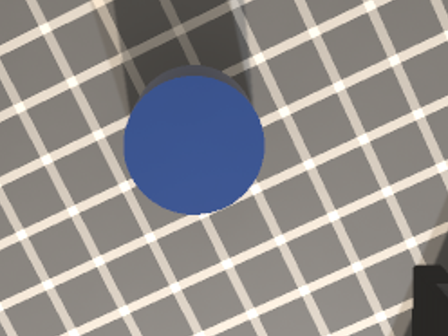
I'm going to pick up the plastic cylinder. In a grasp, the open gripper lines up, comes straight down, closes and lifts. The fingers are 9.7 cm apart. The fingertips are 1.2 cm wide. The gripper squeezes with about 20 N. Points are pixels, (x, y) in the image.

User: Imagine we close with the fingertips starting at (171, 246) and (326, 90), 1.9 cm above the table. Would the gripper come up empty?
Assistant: Yes
